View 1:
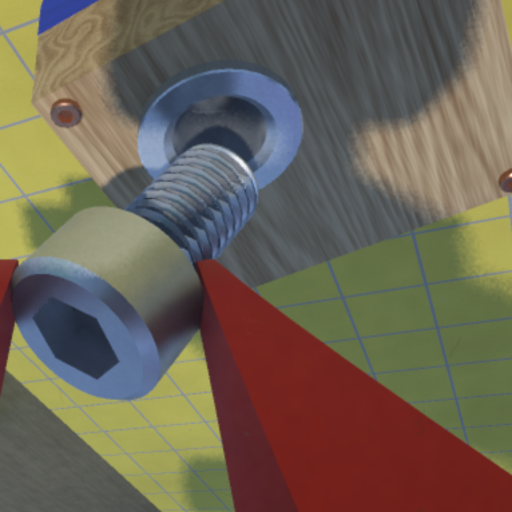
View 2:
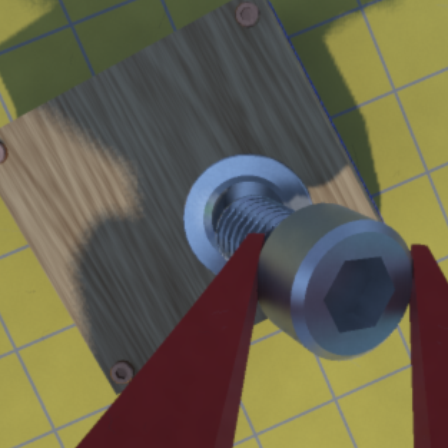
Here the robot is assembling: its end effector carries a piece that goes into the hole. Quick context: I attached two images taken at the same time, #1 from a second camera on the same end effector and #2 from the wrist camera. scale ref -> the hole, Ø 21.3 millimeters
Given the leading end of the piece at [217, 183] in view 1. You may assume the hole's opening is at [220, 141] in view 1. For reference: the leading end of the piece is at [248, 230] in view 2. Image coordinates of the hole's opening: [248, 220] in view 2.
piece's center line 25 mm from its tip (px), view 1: [157, 249]
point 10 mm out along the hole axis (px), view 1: [224, 171]
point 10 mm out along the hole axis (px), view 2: [243, 226]
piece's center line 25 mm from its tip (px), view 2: [295, 257]
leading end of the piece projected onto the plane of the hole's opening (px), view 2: [254, 221]
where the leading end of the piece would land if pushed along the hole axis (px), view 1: [211, 140]
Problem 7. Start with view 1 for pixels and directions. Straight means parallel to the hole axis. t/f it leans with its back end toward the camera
true
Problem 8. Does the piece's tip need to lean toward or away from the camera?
It needs to lean toward the camera.
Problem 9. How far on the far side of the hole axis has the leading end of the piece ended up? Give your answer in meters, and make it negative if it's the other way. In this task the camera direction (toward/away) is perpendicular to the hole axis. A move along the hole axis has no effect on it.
-0.0007
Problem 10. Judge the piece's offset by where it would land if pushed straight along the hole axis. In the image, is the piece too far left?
Yes
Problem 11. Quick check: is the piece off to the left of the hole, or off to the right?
It's off to the left.
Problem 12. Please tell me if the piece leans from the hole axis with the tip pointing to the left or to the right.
right
